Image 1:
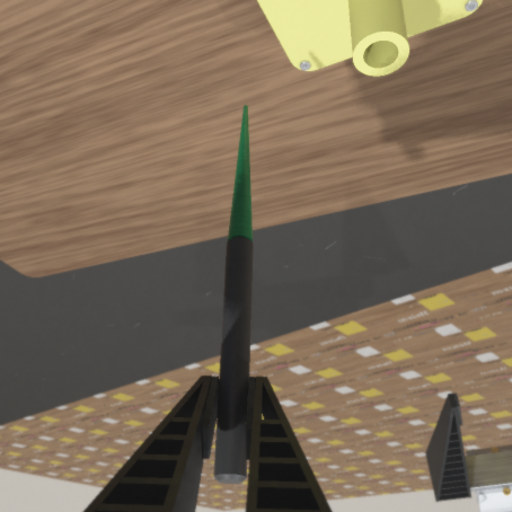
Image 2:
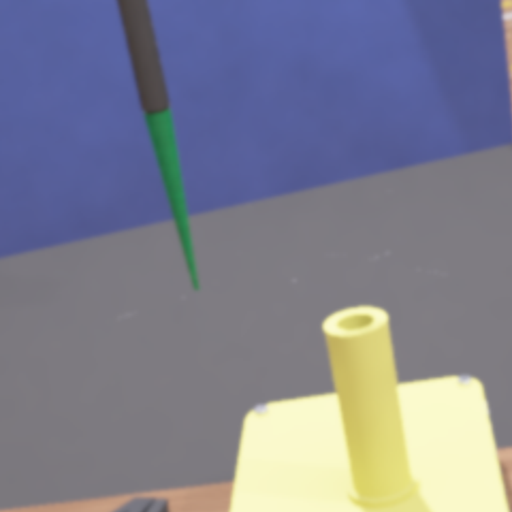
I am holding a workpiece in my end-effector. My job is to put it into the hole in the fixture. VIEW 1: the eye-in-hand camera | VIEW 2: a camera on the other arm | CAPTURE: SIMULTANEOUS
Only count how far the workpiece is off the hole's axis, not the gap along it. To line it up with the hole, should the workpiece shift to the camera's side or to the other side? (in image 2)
the camera's side

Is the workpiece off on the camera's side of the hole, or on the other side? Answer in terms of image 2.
the other side

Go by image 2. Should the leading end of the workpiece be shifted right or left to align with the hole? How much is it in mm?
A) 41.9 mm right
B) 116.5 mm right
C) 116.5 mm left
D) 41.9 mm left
A
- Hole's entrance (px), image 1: (380, 54)
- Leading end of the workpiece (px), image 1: (245, 106)
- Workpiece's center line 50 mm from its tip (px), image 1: (240, 234)
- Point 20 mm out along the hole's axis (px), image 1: (385, 100)
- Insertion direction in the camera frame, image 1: [0.03, -0.87, 0.49]
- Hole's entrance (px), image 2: (355, 321)
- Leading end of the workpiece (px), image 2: (196, 289)
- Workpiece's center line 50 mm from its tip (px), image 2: (158, 119)
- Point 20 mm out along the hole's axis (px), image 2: (344, 256)
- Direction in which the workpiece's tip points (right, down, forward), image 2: [0.11, 0.91, 0.40]
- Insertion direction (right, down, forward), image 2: [0.11, 0.91, 0.40]
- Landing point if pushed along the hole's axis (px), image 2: (205, 329)
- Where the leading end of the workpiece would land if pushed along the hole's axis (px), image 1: (246, 78)

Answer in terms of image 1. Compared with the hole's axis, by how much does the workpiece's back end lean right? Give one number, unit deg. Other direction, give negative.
0
